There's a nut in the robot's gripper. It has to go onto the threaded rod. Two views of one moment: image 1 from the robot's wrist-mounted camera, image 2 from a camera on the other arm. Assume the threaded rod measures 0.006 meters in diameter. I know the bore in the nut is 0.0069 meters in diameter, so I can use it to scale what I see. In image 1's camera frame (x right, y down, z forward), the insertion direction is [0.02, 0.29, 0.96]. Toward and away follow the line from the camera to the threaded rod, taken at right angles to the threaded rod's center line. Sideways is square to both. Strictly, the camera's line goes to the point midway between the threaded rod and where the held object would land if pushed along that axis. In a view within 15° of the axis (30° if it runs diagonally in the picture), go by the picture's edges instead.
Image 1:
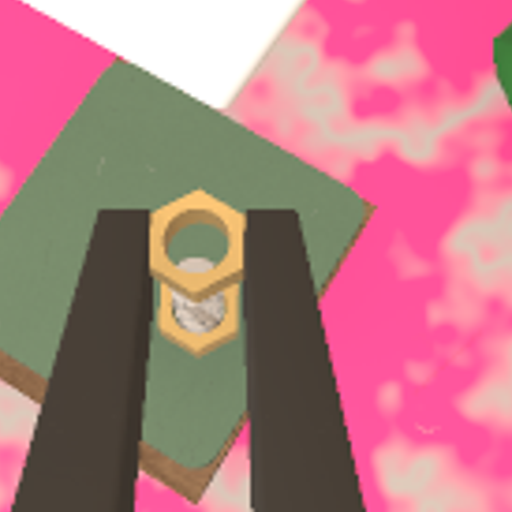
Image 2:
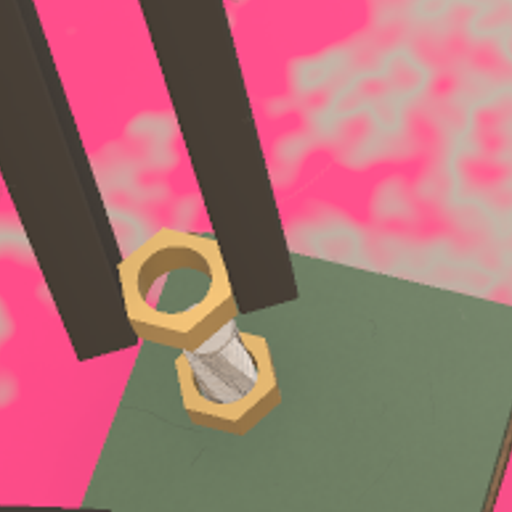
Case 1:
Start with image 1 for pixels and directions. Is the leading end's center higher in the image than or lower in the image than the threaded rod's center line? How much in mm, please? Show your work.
Leading end at (199, 253), threaded rod at (195, 281)
Gap along the axis ≈ 9.1 mm
Pushed straight on, it lands at (202, 275)
Its miss has a component of 5.7 px toward the top of the picture
Scale that way ≈ 8.54 px/mm
Offset = 5.7 / 8.54 = 0.7 mm
Answer: Higher, 0.7 mm
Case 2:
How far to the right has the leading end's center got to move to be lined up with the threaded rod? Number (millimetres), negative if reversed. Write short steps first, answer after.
Leading end at (199, 253), threaded rod at (195, 281)
Gap along the axis ≈ 9.1 mm
Pushed straight on, it lands at (202, 275)
Its miss has a component of 6.8 px to the right
Scale that way ≈ 8.81 px/mm
Offset = 6.8 / 8.81 = 0.8 mm
Answer: -0.8
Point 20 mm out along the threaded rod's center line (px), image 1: (188, 230)
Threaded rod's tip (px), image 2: (204, 327)
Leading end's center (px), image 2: (182, 300)
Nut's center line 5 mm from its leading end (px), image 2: (174, 280)
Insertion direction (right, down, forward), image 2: [-0.01, 0.40, 0.91]
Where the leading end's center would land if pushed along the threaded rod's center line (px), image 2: (198, 335)
